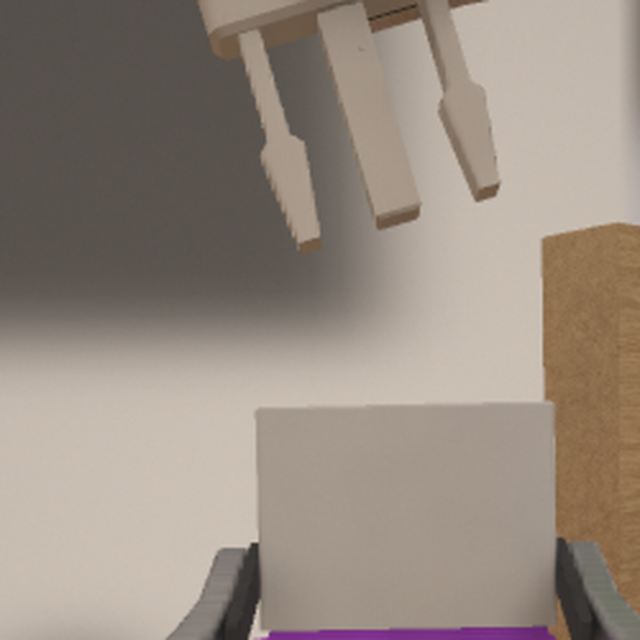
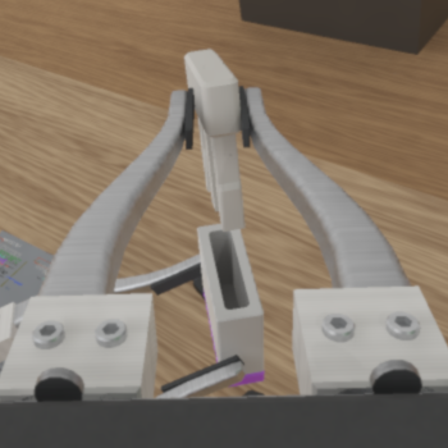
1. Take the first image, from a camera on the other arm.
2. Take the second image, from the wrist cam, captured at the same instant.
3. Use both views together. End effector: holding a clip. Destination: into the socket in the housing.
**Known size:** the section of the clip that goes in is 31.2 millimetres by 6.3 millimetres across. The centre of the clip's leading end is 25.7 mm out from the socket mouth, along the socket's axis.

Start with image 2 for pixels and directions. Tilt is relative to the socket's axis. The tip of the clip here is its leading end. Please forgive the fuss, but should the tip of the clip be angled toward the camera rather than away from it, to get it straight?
No
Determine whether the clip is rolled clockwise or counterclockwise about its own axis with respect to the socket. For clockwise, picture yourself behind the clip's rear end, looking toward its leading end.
counterclockwise
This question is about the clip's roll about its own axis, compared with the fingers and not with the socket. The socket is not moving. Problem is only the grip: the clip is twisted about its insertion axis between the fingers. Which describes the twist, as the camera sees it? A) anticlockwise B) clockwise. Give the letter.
A
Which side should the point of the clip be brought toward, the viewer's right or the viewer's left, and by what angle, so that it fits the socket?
The viewer's left, 2.5°
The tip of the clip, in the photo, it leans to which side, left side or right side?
right
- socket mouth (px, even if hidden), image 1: (404, 410)
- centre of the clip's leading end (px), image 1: (399, 219)
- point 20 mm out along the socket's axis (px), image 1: (401, 261)
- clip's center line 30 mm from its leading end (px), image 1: (335, 2)
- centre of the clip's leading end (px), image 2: (224, 206)
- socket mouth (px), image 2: (227, 266)
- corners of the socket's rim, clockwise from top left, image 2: (207, 231), (230, 228), (250, 306), (225, 310)
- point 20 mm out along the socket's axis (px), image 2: (224, 221)
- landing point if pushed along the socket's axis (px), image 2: (228, 265)
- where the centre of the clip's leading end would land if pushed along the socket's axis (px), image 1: (402, 410)
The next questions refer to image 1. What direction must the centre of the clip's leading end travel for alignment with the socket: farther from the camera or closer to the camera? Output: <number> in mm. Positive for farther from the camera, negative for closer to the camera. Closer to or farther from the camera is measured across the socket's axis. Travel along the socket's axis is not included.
-0.3
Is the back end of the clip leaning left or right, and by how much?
Left, 15.5°
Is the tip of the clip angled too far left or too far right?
Too far right
